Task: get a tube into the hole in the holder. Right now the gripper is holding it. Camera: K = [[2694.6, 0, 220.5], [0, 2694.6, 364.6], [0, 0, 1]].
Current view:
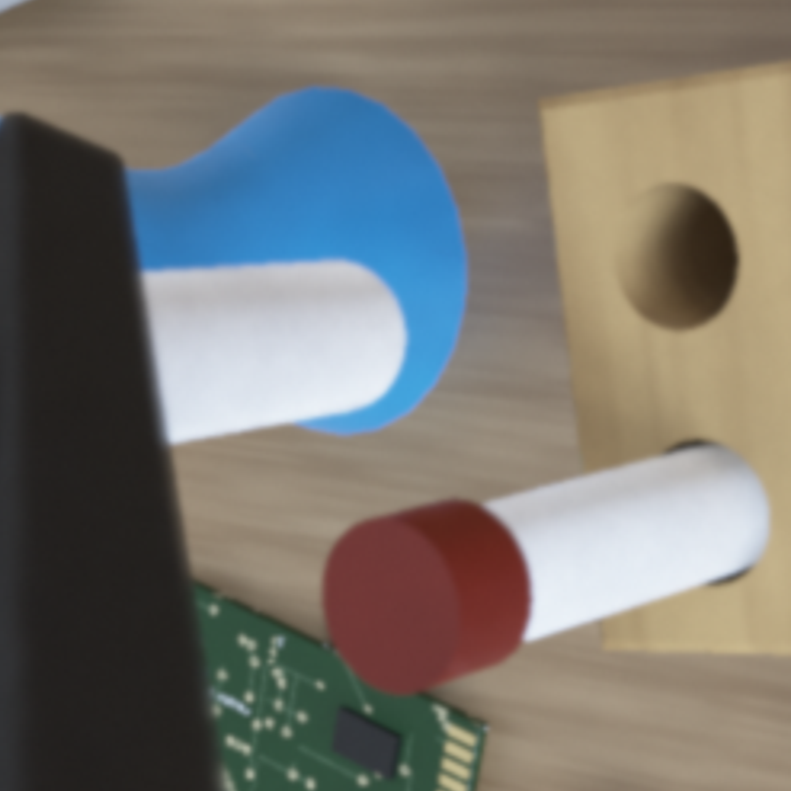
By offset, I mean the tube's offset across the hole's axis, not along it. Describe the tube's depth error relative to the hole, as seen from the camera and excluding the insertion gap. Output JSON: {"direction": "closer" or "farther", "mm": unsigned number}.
{"direction": "farther", "mm": 1}
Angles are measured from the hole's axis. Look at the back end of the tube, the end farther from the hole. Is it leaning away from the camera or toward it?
Toward it
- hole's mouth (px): (675, 257)
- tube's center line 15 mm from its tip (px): (242, 347)
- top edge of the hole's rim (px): (662, 183)
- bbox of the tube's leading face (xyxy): [281, 268, 403, 402]
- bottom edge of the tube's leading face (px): (352, 402)
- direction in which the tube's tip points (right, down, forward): [0.46, -0.06, 0.88]
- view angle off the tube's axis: 25°
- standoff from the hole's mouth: 40 mm
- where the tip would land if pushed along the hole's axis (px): (664, 277)
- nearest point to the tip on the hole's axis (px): (352, 312)
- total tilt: 16°
